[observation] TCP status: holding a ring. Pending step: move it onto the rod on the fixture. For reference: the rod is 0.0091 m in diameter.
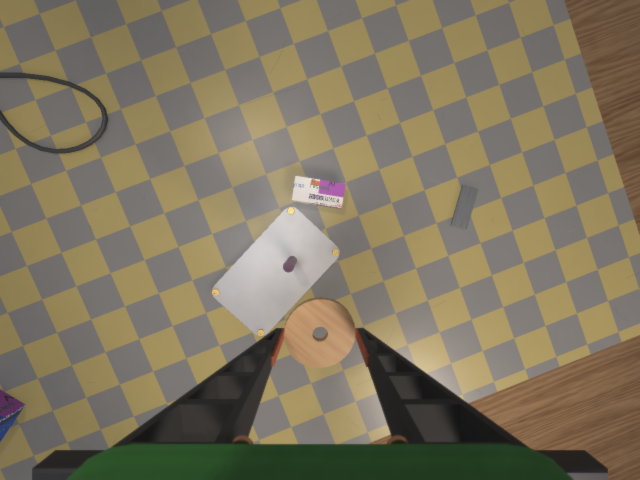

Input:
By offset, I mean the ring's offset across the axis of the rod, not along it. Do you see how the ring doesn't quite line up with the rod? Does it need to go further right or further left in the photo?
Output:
It needs to go further left.

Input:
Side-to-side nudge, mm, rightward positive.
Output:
-23.6 mm

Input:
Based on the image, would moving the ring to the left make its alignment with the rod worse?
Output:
No

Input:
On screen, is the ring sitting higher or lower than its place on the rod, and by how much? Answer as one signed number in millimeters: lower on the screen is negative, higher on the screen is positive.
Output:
-34.0 mm

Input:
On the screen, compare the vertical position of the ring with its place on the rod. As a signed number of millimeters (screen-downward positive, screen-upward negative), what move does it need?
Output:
-34.0 mm

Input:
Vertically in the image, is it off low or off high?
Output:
Low
